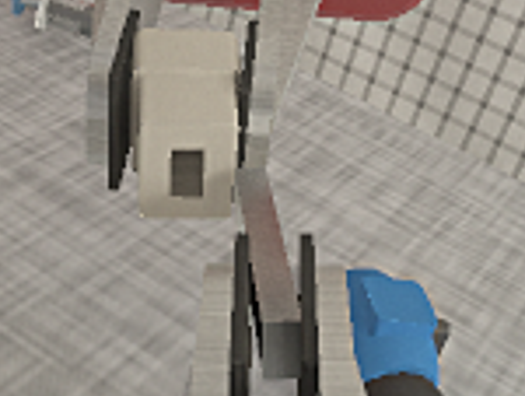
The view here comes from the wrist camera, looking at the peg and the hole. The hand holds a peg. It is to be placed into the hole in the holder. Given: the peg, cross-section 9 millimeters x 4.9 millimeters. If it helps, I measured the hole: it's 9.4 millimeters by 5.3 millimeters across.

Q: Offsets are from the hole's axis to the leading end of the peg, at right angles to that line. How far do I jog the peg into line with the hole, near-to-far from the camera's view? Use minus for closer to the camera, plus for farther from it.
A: -3.9 mm
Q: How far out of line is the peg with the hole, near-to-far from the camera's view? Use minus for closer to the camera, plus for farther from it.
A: +3.9 mm
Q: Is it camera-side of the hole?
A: No.
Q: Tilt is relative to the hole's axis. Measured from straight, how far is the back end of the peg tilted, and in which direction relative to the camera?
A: 10°, toward the camera
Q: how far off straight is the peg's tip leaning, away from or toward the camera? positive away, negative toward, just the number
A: +10°
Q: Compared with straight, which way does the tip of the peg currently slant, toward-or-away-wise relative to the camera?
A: Away from the camera
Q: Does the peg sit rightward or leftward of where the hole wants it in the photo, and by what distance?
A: Rightward, 9.8 mm
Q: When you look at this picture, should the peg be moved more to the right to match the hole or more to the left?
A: left
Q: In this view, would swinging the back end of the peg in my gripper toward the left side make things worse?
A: No
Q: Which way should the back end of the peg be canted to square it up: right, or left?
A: It should be canted left.
